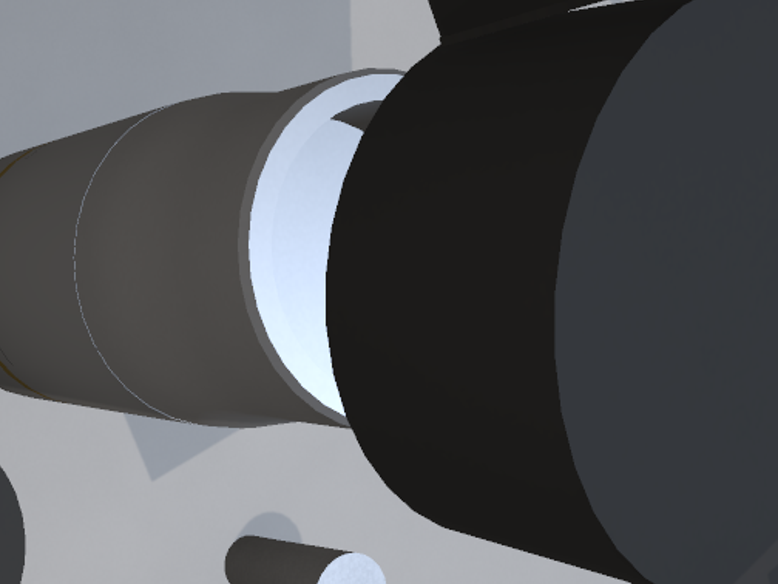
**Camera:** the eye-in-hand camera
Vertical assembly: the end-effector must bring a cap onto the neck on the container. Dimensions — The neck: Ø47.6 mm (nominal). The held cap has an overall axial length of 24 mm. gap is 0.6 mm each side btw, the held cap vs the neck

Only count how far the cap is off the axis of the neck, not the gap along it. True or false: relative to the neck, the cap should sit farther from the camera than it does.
True
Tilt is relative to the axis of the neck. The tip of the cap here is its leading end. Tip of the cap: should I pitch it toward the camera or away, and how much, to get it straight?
Away, 5°
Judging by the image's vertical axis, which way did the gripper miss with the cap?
Down
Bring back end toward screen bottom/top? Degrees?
Toward screen top, 4°
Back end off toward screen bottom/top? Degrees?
Toward screen bottom, 4°
